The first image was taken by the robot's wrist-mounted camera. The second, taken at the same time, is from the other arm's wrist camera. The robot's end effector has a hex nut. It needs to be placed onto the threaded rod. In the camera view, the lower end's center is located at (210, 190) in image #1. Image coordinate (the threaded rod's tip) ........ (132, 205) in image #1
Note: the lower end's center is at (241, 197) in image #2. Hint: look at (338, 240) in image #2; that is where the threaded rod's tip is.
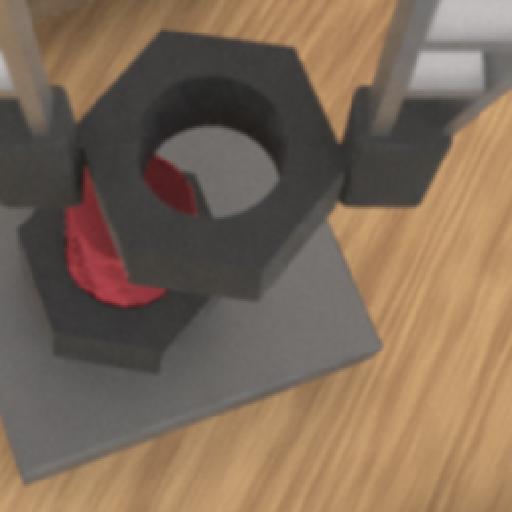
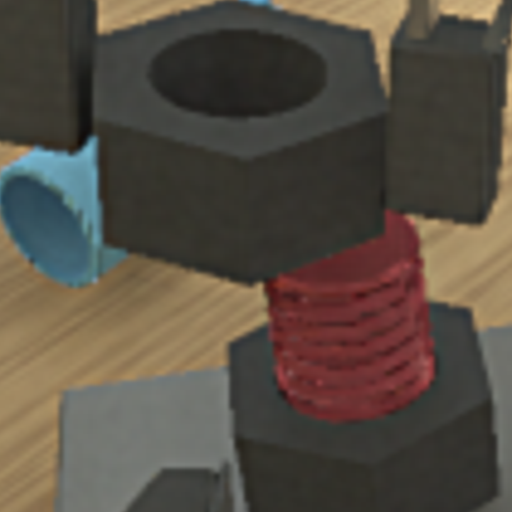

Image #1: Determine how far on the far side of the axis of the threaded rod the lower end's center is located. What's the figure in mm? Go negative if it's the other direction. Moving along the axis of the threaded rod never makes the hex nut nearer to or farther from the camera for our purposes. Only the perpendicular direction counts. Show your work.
Image #1: lower end at (210, 190), threaded rod at (132, 205)
Image #2: lower end at (241, 197), threaded rod at (338, 240)
Let g be the gap along the axis, d the offset away from image #1's camera, and s the offset to the right in image #1
s ≈ 8.6 mm
In image #1 it looks 3.2 mm out along the axis: 0.38 g + 0.92 d - 0.08 s = 3.2
In image #2 it looks 5.2 mm out along the axis: 0.82 g - 0.48 d + 0.3 s = 5.2
Solving: g = 4.6 mm, d = 2.3 mm
Answer: 2.3
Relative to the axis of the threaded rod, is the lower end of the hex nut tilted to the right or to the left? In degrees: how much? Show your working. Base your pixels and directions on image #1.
Lower end at (210, 190)
10 mm back along its center line: (210, 158)
If it were straight, that would be at (221, 155)
The difference has a component of 10.1 px to the left
At about 9.14 px/mm, that's 10.1 / 9.14 = 1.1 mm
Its top leans asin(1.1 / 10) = 6° that way, so its lower end points to the right
Answer: Right, 6°
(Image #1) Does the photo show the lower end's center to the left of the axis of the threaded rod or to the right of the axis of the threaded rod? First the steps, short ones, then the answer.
Lower end at (210, 190), threaded rod at (132, 205)
Gap along the axis ≈ 4.5 mm
Pushed straight on, it lands at (206, 204)
Its miss has a component of 71.4 px to the right
Scale that way ≈ 8.28 px/mm
Offset = 71.4 / 8.28 = 8.6 mm
Answer: Right
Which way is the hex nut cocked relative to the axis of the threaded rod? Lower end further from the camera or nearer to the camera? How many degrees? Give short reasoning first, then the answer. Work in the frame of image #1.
Lower end at (210, 190)
10 mm back along its center line: (210, 158)
If it were straight, that would be at (221, 155)
The difference has a component of 4.8 px nearer to the camera
At about 8.3 px/mm, that's 4.8 / 8.3 = 0.6 mm
Its top leans asin(0.6 / 10) = 3° that way, so its lower end points further from the camera
Answer: Further, 3°
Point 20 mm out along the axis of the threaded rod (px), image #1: (143, 134)
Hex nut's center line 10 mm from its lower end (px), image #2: (239, 106)
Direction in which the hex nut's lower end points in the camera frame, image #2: [-0.08, 0.80, 0.59]
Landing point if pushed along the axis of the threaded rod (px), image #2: (248, 236)
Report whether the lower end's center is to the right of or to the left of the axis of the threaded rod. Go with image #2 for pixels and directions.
Left
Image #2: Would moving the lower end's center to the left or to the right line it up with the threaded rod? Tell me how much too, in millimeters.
Right, 8.5 mm
